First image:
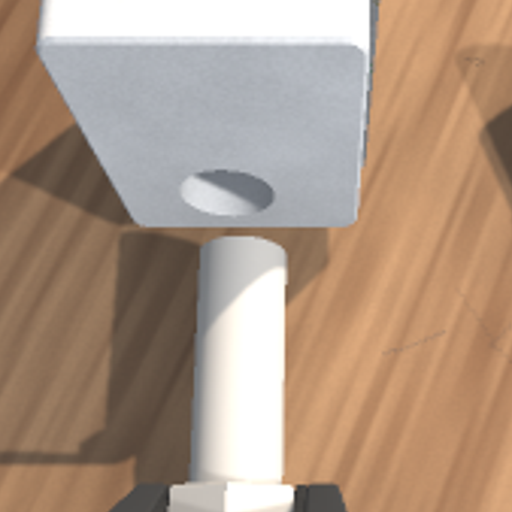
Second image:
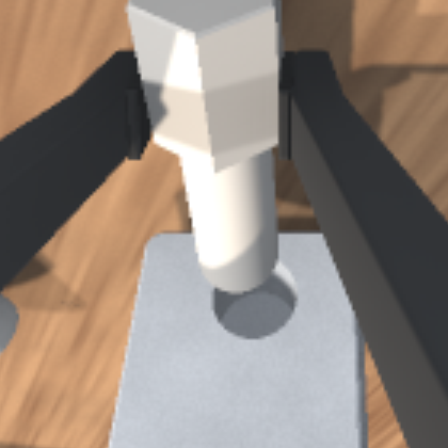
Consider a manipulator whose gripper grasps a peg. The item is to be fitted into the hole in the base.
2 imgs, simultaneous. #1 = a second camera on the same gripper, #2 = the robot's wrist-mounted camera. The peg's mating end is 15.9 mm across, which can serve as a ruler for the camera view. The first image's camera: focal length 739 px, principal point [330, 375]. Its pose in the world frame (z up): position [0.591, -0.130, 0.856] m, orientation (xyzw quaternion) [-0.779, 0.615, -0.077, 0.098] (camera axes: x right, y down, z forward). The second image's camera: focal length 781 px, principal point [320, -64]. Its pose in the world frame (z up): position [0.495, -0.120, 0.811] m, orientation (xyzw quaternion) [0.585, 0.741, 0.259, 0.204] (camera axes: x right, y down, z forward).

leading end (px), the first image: [243, 254]
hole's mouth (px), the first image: [227, 194]
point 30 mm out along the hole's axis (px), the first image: [221, 350]
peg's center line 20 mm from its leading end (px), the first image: [240, 357]
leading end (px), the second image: [239, 253]
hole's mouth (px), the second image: [254, 295]
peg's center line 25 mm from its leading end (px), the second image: [230, 179]
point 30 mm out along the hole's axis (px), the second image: [246, 213]
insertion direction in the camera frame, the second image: [0.00, 0.78, 0.62]
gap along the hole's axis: 10.5 mm
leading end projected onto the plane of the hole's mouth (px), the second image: [242, 280]
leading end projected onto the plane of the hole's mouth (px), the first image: [244, 202]
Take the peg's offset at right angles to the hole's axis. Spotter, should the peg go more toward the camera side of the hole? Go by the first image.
Yes
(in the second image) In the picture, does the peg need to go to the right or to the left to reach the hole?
It needs to go to the right.
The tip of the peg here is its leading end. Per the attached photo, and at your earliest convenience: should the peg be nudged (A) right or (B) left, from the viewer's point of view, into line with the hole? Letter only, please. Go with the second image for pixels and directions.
A
